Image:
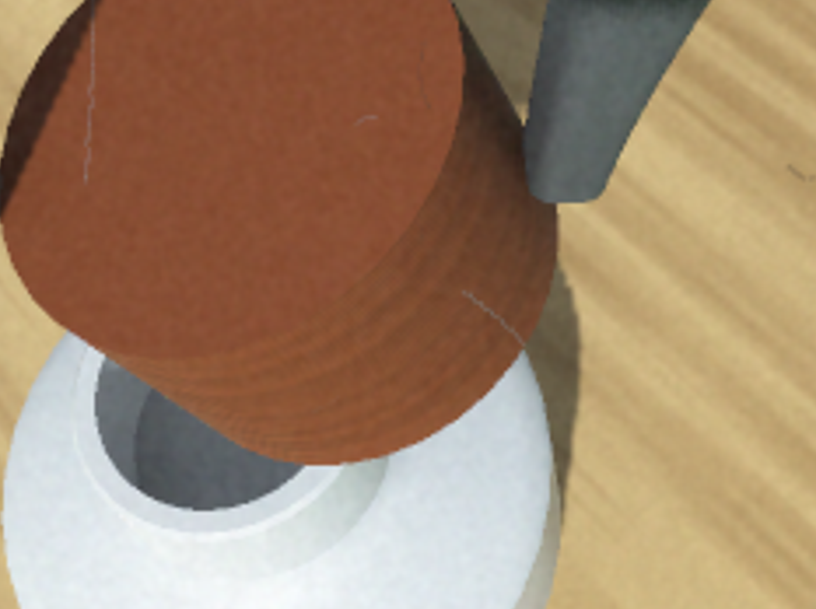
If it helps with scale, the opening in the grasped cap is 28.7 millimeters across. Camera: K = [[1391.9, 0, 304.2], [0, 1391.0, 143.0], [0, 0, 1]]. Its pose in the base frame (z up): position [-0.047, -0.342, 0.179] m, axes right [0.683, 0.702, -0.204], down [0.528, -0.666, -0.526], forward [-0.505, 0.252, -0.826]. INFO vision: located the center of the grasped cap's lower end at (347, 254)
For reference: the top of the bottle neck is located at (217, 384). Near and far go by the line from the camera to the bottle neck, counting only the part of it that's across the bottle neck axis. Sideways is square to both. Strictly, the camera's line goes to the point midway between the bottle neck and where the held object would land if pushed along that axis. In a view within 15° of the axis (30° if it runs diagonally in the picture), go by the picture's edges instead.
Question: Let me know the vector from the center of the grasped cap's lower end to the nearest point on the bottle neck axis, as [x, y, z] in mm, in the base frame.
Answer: [-10.8, -11.4, 0.0]
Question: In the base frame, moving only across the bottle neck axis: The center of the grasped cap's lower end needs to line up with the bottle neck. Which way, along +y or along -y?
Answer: -y
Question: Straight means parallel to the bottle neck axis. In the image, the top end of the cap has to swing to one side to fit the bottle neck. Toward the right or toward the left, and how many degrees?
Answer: Toward the right, 11°
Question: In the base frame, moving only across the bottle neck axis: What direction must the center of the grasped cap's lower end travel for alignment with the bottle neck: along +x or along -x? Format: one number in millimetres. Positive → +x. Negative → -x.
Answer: -11
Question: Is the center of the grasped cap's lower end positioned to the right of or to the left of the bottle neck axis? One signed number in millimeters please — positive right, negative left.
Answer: 14
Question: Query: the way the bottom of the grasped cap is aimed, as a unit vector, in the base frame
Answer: [0.12, 0.17, -0.98]
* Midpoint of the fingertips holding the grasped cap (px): (263, 185)
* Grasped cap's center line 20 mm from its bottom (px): (229, 127)
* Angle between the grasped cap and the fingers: 23 deg
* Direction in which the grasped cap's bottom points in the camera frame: [0.40, 0.47, 0.79]
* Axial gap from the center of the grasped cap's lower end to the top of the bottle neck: 21 mm
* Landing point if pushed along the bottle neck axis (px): (391, 367)
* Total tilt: 12 deg
